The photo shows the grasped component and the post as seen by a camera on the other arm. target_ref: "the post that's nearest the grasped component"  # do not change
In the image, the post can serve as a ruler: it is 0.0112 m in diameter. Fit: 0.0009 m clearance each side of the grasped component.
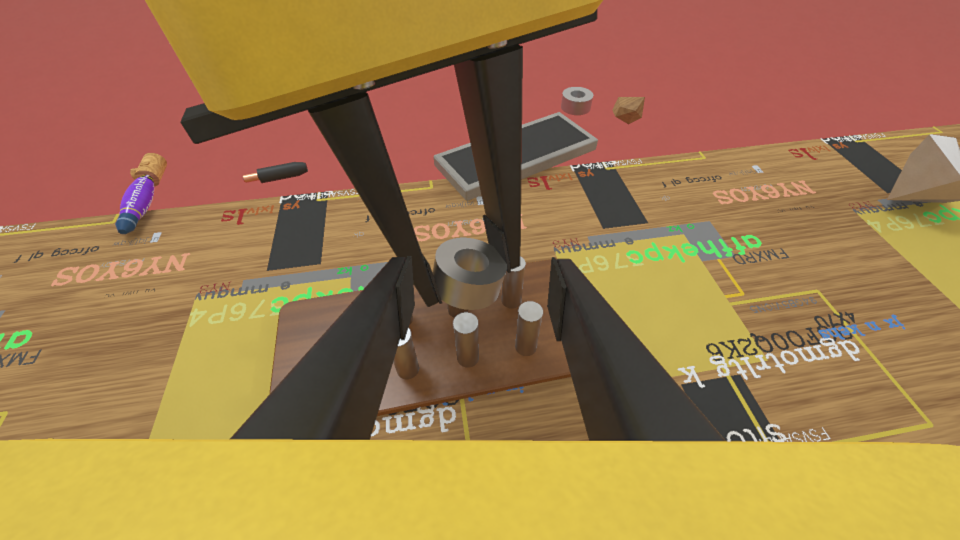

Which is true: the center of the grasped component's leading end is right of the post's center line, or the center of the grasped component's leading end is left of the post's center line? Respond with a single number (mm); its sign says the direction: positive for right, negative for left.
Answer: 1.0
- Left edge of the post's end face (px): [453, 323]
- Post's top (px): [465, 322]
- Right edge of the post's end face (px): [478, 321]
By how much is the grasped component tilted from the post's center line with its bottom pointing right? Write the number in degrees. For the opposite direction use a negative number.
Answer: -13
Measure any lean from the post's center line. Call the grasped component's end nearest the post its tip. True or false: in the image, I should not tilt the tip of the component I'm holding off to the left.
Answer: True
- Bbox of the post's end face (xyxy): [453, 312, 478, 333]
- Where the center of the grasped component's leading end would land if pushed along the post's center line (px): [468, 330]
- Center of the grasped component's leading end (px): [465, 285]
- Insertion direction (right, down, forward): [0.00, 0.64, 0.77]
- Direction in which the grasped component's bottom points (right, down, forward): [-0.21, 0.74, 0.64]
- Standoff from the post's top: 32.3 mm
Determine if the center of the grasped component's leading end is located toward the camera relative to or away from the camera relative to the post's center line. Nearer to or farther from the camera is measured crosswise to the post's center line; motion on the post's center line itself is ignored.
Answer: Toward
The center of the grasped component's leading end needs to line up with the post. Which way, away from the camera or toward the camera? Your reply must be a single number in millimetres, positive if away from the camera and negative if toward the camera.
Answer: 4.1
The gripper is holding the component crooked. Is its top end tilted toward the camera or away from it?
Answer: away
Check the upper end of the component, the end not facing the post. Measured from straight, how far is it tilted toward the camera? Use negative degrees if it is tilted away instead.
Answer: -8°
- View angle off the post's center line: 34°
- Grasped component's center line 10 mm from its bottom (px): [470, 265]
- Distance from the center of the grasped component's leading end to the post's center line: 4.3 mm
